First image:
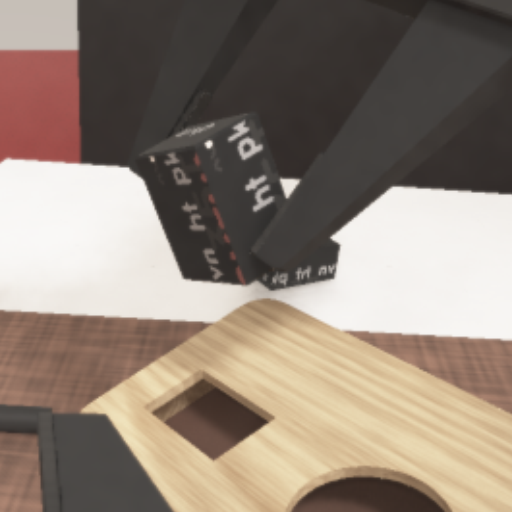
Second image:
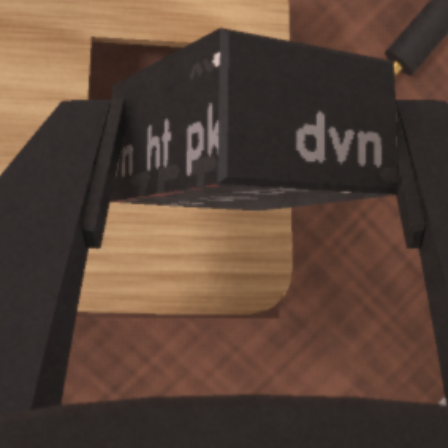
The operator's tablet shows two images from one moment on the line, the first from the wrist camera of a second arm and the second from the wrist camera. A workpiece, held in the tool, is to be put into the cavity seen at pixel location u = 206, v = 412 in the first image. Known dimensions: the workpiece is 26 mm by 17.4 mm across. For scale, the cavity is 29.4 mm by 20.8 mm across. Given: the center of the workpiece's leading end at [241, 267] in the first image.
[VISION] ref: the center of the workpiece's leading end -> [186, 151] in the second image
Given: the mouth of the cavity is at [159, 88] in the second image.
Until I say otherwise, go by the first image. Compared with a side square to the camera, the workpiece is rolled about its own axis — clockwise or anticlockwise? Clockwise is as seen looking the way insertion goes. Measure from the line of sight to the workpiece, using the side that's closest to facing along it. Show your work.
Across its leading end, its midline runs from [215, 282] to [266, 251]
Square to the camera, that would run from [209, 279] to [273, 254]
So it's rolled about 33° anticlockwise
=> anticlockwise

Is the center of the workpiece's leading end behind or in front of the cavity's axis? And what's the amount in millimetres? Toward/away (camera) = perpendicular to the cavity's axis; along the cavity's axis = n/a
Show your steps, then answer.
The first image: leading end at [241, 267], cavity at [206, 412]
The second image: leading end at [186, 151], cavity at [159, 88]
Let g be the gap along the axis, d the offset away from the first image's camera, and s the offset to the right in the first image
s ≈ 14.4 mm
In the first image it looks 33.6 mm out along the axis: 0.72 g + 0.69 d - 0.03 s = 33.6
In the second image it looks 7.5 mm across the axis (right is positive): 0.96 d - 0.28 s = 7.5
Solving: g = 35.8 mm, d = 12.0 mm
=> behind, 12.0 mm

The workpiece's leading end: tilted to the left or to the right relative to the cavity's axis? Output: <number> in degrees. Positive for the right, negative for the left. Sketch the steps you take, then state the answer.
Leading end at [241, 267]
30 mm back along its center line: [198, 153]
If it were straight, that would be at [225, 156]
The difference has a component of 25.4 px to the left
At about 4.62 px/mm, that's 25.4 / 4.62 = 5.5 mm
Its rear end leans asin(5.5 / 30) = 11° that way, so its leading end points to the right
=> 11

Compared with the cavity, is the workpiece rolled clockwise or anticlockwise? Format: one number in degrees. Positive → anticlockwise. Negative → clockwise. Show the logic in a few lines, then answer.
Across its leading end, its midline runs from [215, 282] to [266, 251]
Matched to the cavity, that would run from [215, 282] to [266, 251]
So it's rolled about 0°
=> 0

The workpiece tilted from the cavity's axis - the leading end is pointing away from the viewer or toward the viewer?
toward

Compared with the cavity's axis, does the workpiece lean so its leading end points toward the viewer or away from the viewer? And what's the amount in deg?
toward, 16°

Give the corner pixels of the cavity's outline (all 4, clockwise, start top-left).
[143, 406], [201, 368], [276, 417], [213, 461]

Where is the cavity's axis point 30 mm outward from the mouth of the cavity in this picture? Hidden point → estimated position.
[189, 325]

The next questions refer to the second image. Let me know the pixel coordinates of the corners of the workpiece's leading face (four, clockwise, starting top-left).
[115, 91], [253, 110], [253, 206], [111, 197]

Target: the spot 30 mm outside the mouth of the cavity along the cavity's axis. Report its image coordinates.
[176, 47]

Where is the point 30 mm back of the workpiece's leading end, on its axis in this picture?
[297, 121]

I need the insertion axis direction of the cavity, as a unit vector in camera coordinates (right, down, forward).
[-0.21, 0.24, 0.95]

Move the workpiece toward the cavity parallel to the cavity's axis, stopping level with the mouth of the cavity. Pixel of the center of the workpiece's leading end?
[163, 178]

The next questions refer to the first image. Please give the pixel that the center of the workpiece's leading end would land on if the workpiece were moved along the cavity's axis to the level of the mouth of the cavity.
[256, 374]
